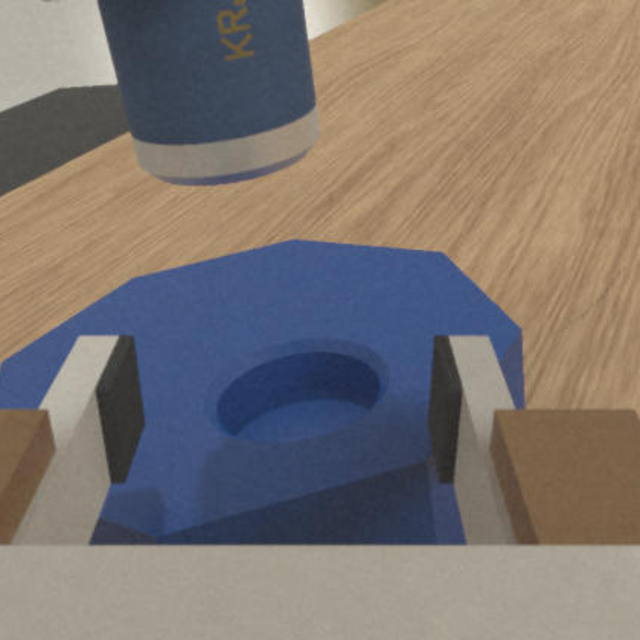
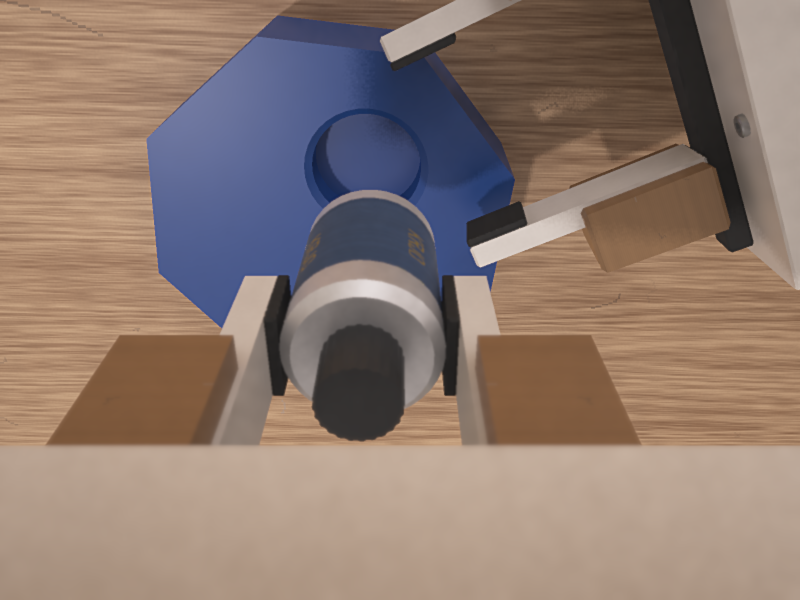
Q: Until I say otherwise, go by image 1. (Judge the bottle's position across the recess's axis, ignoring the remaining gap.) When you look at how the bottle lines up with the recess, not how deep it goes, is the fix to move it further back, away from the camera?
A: Yes
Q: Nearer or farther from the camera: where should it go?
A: farther
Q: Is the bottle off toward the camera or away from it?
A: toward
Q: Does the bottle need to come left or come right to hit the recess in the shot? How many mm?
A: Right, 3 mm
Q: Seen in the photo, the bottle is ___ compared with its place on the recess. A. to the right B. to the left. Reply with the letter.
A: B
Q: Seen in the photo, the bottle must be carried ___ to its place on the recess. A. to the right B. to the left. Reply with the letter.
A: A
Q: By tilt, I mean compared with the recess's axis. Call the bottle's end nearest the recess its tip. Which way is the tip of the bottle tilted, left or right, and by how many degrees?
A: Left, 2 degrees
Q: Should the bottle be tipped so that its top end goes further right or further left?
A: left
